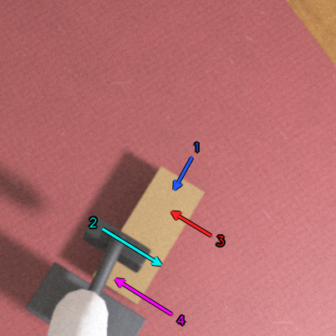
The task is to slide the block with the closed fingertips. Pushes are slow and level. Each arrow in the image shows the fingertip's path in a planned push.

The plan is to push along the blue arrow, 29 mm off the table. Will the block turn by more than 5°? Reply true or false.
false
